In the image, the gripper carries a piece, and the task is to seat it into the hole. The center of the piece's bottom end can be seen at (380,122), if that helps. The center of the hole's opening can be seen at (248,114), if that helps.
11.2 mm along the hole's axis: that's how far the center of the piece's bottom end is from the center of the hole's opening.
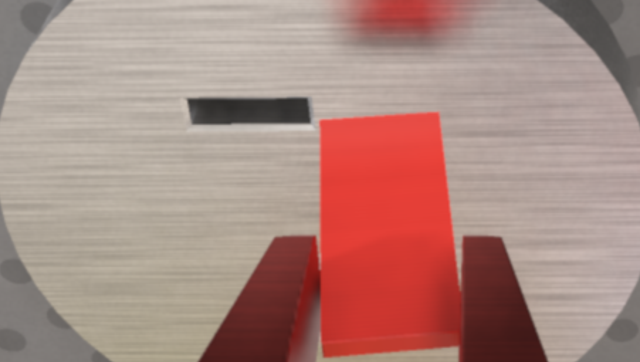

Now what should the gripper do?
Tilt the piece's tail end 8° left and 5° closer to the camera, pivoting on its tip. Move the piece 17.5 mm left and 11.3 mm farther from the camera. Then slide it straight in.
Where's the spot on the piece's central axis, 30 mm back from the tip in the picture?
(391,300)
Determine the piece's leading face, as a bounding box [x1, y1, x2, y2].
[319, 110, 439, 134]
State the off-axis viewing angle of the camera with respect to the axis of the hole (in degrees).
36°
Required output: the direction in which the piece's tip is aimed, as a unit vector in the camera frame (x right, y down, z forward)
[-0.11, -0.68, 0.73]
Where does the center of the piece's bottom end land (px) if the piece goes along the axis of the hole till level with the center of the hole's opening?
(386,75)
